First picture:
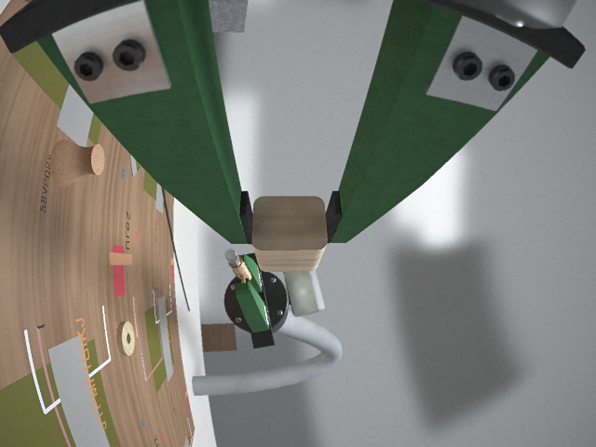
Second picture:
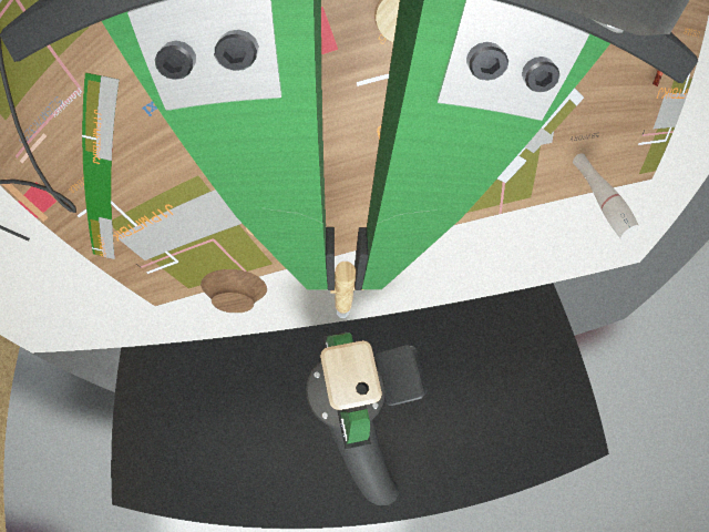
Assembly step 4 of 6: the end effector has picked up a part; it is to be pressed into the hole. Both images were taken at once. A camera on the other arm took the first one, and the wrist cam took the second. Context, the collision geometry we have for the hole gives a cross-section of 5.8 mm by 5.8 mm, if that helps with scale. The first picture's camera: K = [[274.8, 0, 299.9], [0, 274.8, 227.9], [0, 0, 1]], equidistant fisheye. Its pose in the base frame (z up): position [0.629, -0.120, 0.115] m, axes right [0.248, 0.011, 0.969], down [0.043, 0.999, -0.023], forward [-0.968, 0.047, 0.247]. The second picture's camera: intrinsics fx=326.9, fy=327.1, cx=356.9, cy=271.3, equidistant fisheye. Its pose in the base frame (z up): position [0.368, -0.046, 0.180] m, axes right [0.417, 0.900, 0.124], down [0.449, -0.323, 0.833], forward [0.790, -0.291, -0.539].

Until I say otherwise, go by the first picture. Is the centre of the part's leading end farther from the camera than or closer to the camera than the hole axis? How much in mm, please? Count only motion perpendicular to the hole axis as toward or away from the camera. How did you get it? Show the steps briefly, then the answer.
Tip at [230, 254], hole at [302, 256]
Gap along the axis ≈ 0.2 mm
Pushed straight in, it lands at [230, 253]
Its miss has a component of 15.5 px farther from the camera
Scale that way ≈ 1.93 px/mm
Offset = 15.5 / 1.93 = 8.0 mm
Answer: farther, 8.0 mm
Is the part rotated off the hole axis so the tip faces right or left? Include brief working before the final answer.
Tip at [230, 254]
30 mm back along its center line: [240, 269]
If it were straight, that would be at [239, 270]
The difference has a component of 1.6 px right
At about 1.65 px/mm, that's 1.6 / 1.65 = 1.0 mm
Its rear end leans asin(1.0 / 30) = 2° that way, so its tip points left
Answer: left
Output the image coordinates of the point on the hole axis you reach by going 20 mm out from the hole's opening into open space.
[300, 267]
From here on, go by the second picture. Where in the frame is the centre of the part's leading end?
[342, 312]
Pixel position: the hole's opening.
[362, 388]
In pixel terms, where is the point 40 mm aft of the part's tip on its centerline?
[344, 282]
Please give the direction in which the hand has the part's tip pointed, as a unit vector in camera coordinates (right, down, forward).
[-0.06, 0.38, 0.92]
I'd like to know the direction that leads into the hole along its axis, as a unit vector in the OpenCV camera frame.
[-0.06, 0.41, 0.91]
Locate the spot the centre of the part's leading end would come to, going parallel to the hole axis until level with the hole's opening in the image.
[342, 312]
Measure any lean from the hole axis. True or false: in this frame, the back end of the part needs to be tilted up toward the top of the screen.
True
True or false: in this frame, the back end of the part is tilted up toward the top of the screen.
False
